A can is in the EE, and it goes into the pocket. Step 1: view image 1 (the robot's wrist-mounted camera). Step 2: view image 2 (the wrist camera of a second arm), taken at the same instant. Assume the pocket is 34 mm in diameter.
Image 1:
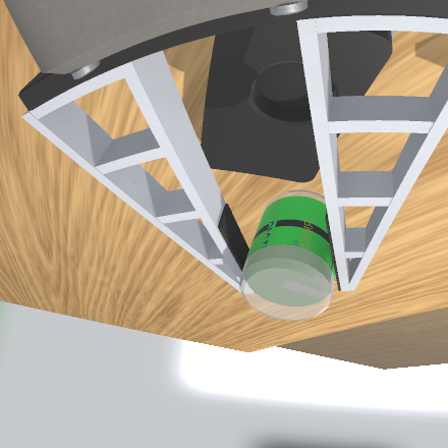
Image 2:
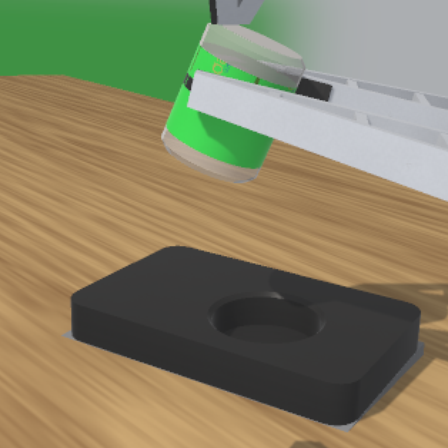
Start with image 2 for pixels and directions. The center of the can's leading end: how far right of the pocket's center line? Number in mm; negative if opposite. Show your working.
Leading end at [206, 161], pocket at [266, 315]
Gap along the axis ≈ 49.5 mm
Pushed straight in, it lands at [203, 319]
Its miss has a component of 63.1 px left
Scale that way ≈ 3.27 px/mm
Offset = 63.1 / 3.27 = 19.3 mm
=> -19.3
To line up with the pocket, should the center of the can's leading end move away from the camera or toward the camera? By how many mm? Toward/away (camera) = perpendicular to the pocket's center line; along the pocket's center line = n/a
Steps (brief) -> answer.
Image 2: leading end at [206, 161], pocket at [266, 315]
Image 1: leading end at [302, 219], pocket at [292, 96]
Let g be the gap along the axis, d the offset away from image 2's camera, and s the offset to the right in image 2
s ≈ -19.3 mm
In image 2 it looks 42.6 mm out along the axis: 0.9 g + 0.43 d + 0.02 s = 42.6
In image 1 it looks 11.4 mm across the axis (right is positive): -0.92 d - 0.39 s = 11.4
Solving: g = 49.8 mm, d = -4.2 mm
=> Away, 4.2 mm
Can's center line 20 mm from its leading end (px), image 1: [293, 255]
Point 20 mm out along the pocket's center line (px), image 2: [269, 255]
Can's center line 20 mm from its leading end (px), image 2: [234, 98]
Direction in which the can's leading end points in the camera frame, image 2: [-0.40, 0.88, 0.27]
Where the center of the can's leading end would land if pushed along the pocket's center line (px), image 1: [313, 125]
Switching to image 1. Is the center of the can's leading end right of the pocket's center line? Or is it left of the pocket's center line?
Right
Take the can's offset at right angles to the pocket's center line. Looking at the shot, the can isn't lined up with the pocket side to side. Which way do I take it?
Left
